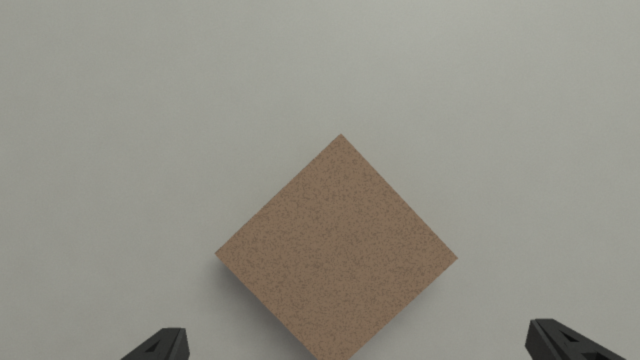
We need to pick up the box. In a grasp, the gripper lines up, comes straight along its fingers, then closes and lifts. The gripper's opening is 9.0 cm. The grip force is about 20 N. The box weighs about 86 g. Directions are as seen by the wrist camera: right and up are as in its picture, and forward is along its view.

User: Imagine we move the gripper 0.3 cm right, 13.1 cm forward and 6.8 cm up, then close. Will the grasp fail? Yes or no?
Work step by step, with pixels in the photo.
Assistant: Open fingertips: (263, 135) and (422, 132)
Their height above the table: 3.2 cm
Way in: clear.
The fingers overlap it by 0.5 cm from their tips.
They meet a corner or a slope.
That's too steep for friction to hold.
Answer: Yes
